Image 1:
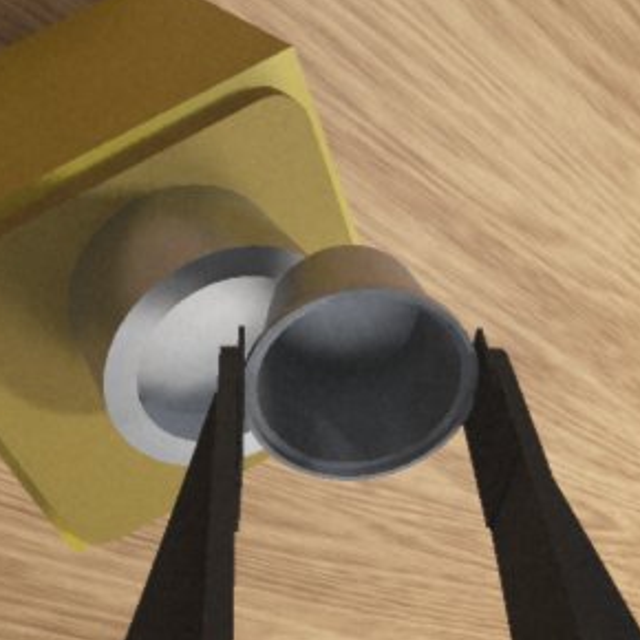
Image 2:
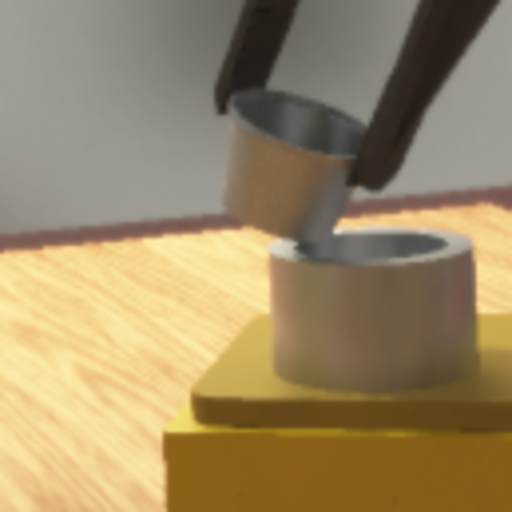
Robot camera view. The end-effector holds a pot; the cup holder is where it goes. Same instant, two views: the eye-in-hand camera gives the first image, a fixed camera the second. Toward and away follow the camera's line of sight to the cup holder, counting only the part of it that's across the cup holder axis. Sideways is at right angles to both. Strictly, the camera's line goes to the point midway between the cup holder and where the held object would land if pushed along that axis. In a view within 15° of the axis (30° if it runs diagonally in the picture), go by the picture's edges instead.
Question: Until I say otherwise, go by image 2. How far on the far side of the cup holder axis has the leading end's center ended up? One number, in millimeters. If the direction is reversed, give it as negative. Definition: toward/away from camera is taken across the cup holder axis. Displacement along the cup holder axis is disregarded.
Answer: +0.1
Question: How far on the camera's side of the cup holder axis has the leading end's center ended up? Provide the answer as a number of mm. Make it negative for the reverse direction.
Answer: -0.1
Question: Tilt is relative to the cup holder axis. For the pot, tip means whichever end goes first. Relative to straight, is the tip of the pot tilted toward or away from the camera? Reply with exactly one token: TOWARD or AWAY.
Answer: AWAY
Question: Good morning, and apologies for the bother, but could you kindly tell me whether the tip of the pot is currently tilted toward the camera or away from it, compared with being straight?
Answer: Away
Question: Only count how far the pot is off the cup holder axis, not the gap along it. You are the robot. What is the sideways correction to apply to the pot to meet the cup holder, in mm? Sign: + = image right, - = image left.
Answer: +22.6 mm
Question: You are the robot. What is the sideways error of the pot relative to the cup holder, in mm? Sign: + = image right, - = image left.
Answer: -22.6 mm
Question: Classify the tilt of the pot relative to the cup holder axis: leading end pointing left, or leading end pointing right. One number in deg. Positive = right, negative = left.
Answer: -19.3
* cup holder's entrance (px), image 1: [231, 363]
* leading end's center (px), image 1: [345, 312]
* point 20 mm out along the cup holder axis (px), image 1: [275, 424]
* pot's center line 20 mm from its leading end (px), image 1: [358, 375]
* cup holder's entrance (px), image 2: [370, 245]
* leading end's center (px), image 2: [276, 214]
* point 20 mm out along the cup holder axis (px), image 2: [367, 163]
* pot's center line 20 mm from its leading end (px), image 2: [300, 140]
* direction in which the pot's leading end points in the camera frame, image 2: [-0.28, 0.94, 0.21]
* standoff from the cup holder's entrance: 8.1 mm
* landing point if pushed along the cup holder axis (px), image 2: [278, 248]
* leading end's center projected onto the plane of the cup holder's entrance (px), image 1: [325, 292]
